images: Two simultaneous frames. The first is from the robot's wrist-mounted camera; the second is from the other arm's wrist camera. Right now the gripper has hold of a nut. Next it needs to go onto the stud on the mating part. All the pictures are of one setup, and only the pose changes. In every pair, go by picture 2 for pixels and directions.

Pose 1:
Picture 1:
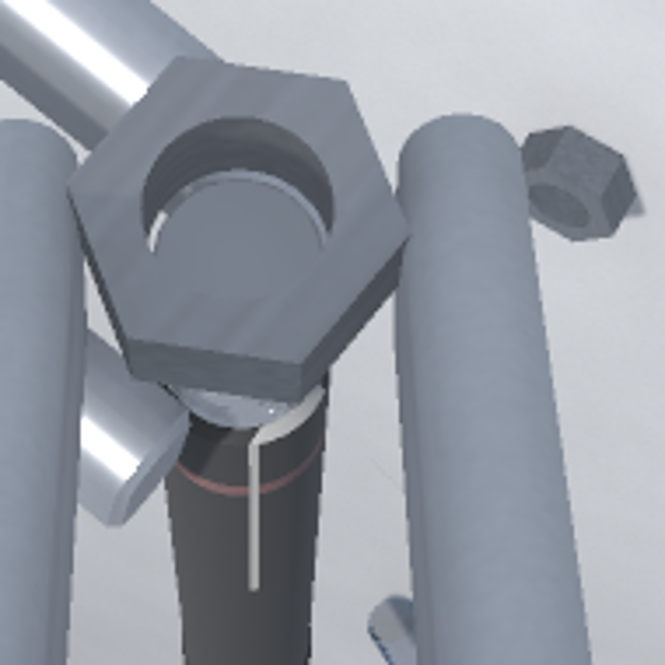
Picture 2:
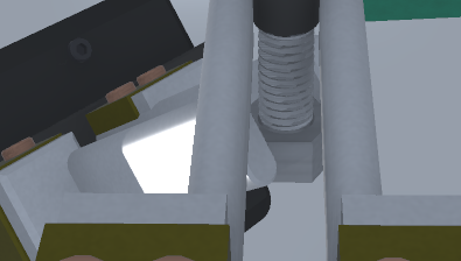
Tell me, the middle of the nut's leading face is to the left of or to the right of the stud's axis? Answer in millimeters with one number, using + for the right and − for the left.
0.0

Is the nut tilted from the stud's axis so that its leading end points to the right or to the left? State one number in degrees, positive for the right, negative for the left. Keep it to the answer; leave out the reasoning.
0

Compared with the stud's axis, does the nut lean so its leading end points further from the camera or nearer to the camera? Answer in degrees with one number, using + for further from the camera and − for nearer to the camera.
0

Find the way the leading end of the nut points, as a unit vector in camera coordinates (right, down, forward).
[-0.01, -0.87, -0.49]

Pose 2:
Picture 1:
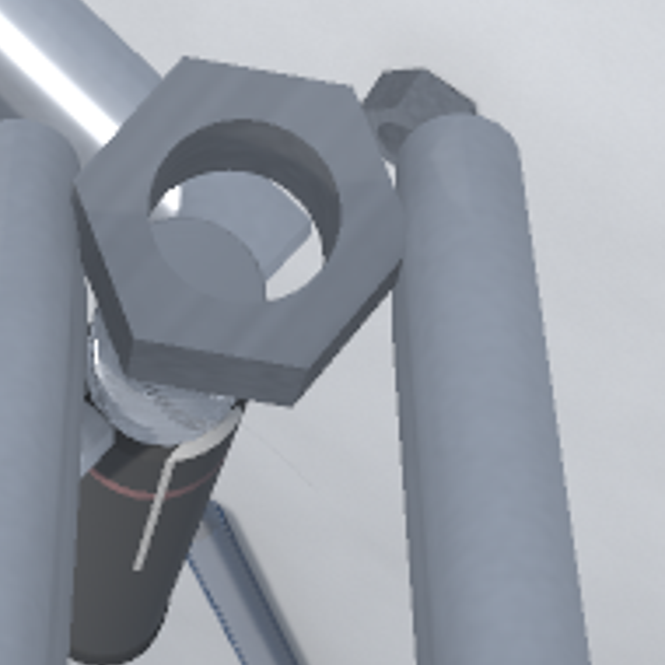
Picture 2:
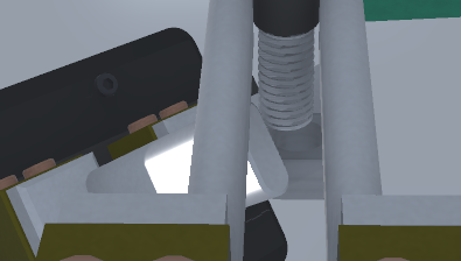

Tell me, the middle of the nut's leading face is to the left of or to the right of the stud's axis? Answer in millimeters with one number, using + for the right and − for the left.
+1.8

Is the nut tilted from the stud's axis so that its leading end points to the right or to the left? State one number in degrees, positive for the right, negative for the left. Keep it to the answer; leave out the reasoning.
-2

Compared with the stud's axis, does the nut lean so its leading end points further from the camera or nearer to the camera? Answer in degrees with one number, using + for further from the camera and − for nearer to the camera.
+1

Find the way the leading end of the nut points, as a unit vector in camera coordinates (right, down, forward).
[-0.04, -0.88, -0.47]
